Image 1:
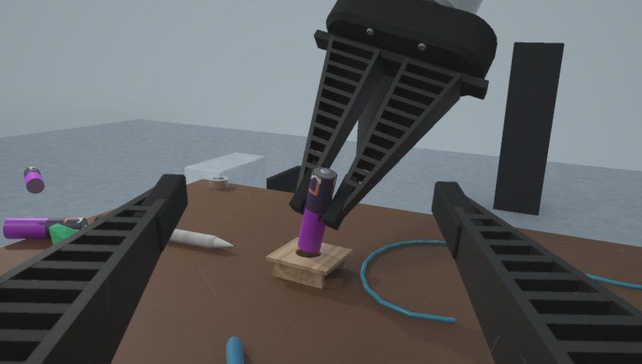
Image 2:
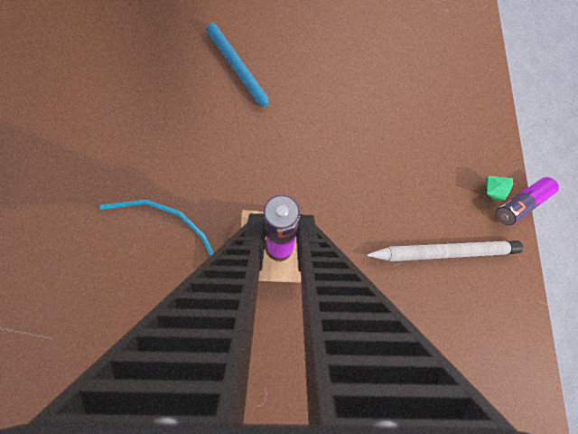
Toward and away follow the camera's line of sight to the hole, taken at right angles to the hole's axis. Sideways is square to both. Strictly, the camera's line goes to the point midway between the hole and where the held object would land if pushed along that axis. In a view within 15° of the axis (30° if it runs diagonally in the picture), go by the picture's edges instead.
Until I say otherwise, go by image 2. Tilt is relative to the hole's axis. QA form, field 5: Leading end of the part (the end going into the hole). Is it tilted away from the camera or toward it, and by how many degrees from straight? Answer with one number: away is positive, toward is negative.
8°
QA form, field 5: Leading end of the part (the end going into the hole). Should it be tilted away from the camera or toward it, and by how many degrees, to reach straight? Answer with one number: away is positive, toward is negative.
-8°
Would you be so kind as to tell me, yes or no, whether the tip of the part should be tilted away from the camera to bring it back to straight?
No
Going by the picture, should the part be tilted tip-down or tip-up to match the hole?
tip-up
